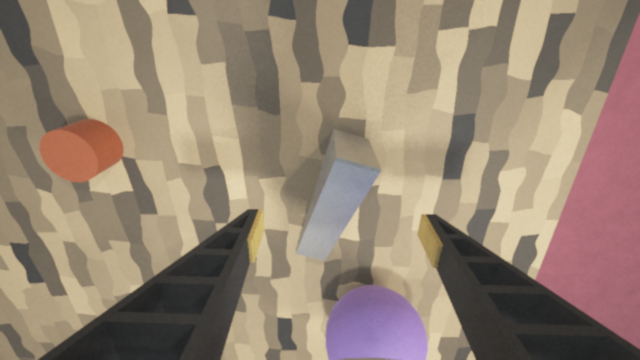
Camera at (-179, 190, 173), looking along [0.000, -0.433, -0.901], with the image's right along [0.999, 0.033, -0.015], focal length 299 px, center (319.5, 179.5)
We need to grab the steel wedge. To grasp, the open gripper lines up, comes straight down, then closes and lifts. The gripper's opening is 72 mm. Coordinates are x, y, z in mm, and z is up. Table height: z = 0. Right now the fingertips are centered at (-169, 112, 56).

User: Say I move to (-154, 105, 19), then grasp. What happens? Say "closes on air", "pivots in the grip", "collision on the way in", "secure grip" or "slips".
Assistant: secure grip

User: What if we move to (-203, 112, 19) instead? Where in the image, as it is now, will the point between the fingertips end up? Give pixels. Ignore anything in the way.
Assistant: (277, 184)

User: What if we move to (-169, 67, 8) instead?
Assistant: (333, 239)

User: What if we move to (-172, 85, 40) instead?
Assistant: (330, 247)

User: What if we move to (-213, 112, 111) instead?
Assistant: (202, 320)

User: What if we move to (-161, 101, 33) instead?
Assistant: (351, 215)

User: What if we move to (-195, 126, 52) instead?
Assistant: (285, 190)

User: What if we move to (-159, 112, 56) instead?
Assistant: (362, 222)

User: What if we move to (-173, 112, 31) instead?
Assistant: (330, 196)
